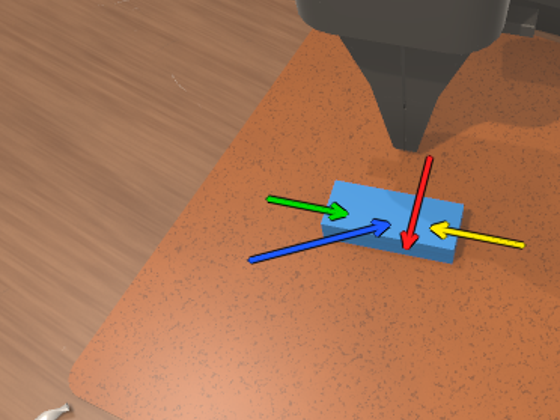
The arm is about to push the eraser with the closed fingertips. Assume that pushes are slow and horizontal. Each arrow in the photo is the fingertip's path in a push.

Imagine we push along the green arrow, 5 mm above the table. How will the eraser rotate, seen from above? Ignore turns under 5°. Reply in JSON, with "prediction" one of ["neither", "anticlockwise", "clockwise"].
{"prediction": "neither"}

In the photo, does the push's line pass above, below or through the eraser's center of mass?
Through it

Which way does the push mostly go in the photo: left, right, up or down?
right

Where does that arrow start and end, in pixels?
From (269, 199) to (344, 213)
